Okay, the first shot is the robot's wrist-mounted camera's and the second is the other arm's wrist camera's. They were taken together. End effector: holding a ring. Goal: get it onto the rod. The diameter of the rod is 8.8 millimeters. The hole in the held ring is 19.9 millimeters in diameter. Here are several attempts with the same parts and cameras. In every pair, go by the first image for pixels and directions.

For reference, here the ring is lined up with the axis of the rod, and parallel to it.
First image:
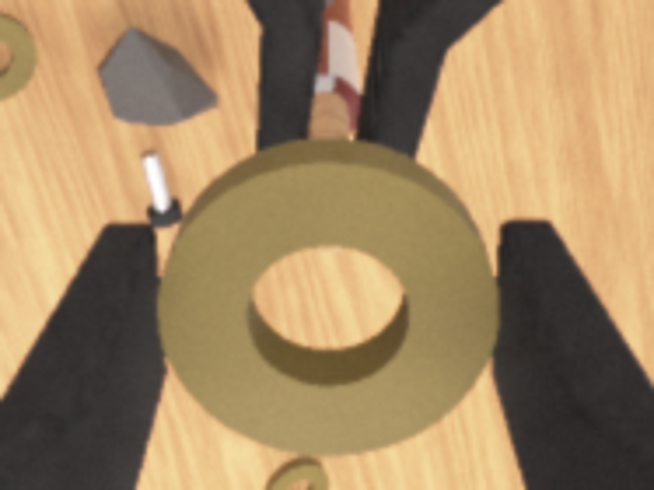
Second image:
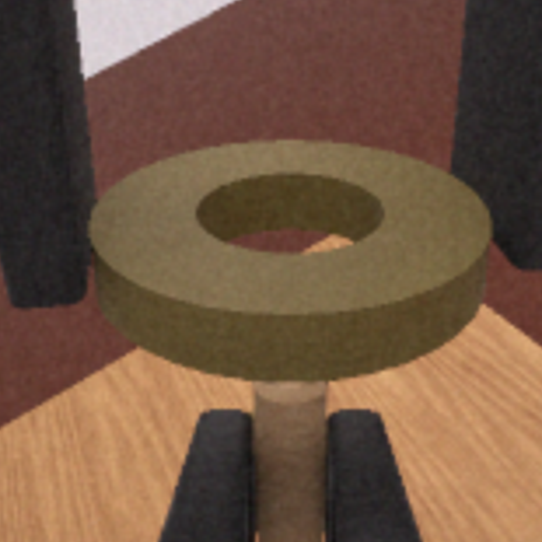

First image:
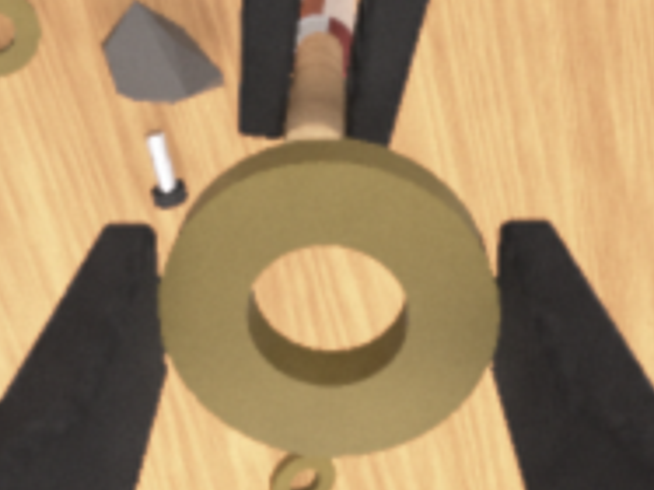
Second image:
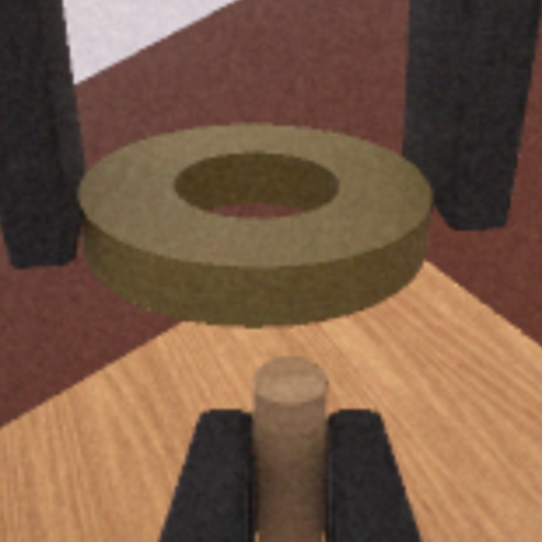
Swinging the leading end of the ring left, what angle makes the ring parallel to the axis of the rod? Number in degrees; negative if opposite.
1.3
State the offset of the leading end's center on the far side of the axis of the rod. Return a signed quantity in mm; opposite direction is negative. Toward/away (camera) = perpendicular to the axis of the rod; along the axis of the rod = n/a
12.9
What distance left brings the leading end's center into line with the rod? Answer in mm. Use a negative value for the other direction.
3.0
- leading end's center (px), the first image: (329, 284)
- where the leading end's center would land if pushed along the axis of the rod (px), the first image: (330, 240)

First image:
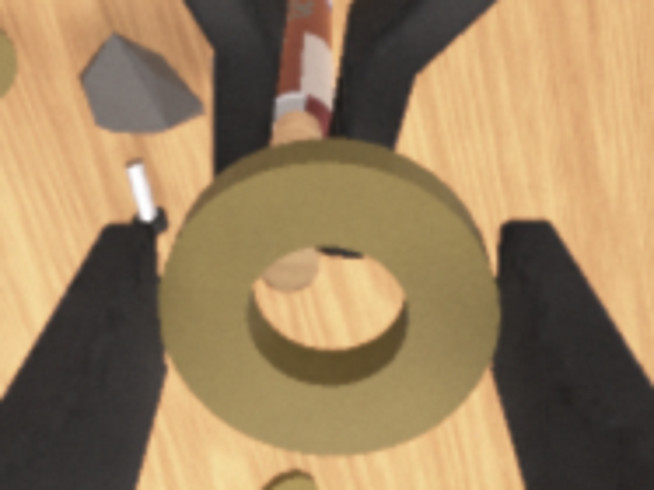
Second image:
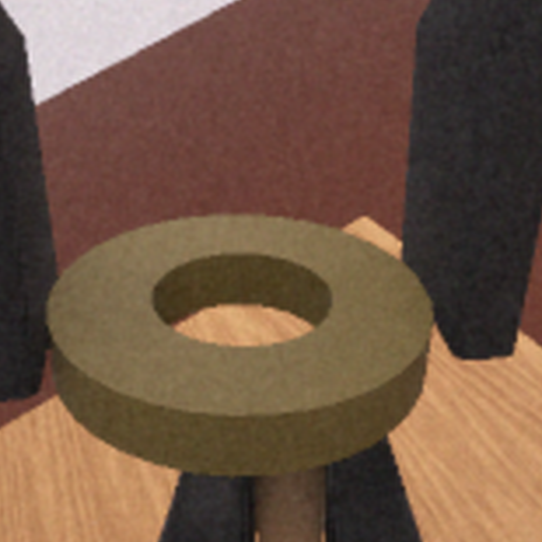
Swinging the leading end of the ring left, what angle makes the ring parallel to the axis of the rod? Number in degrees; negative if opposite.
2.5
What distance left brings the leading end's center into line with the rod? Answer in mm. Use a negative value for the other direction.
5.6
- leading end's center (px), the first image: (329, 284)
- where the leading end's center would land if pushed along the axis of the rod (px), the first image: (329, 270)

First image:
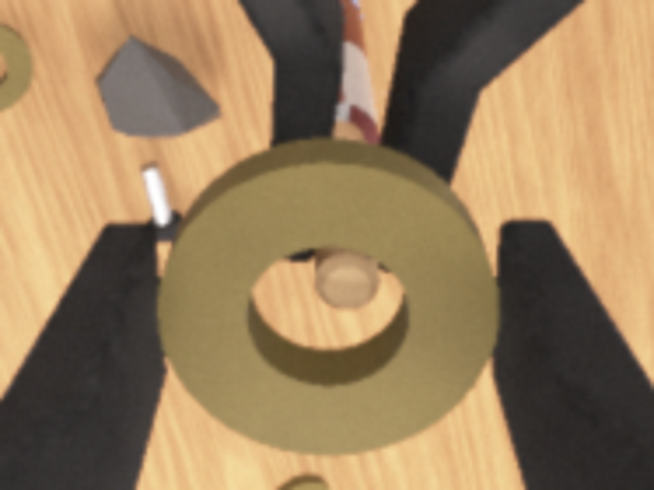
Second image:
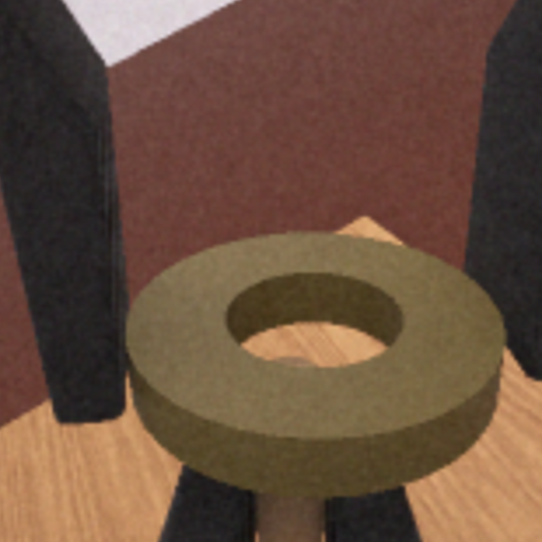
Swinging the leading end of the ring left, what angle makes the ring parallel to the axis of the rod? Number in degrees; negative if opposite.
0.0
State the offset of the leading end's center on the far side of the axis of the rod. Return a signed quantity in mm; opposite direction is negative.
-1.0
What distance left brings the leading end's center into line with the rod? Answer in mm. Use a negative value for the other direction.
-2.6
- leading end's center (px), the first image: (327, 284)
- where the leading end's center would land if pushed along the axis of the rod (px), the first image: (327, 281)
